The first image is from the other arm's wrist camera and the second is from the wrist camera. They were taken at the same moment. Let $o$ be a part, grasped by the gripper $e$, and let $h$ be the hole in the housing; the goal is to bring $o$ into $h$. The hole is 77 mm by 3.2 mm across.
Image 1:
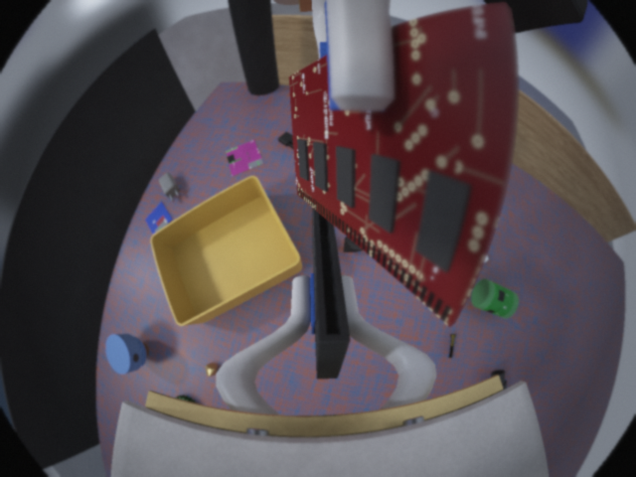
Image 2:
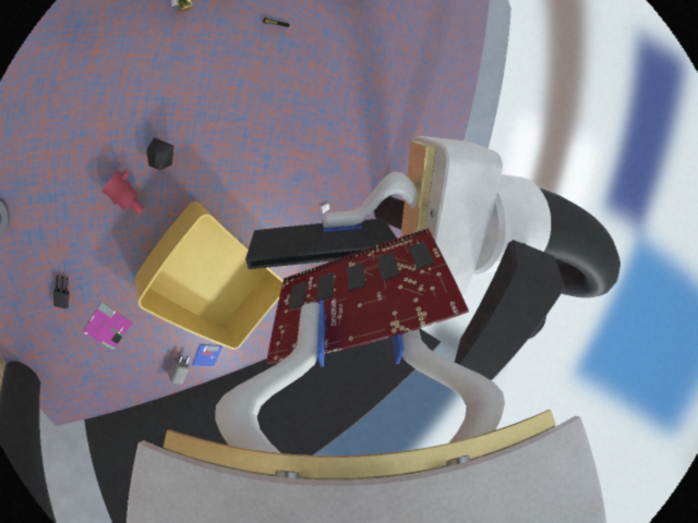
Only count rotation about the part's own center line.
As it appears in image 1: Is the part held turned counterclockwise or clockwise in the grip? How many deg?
Counterclockwise, 22.9°
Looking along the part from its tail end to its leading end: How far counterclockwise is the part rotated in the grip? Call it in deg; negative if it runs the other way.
22.9
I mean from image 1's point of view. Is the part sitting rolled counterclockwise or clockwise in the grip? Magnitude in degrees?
Counterclockwise, 22.9°
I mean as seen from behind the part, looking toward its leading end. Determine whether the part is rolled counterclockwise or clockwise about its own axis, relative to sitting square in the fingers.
Counterclockwise
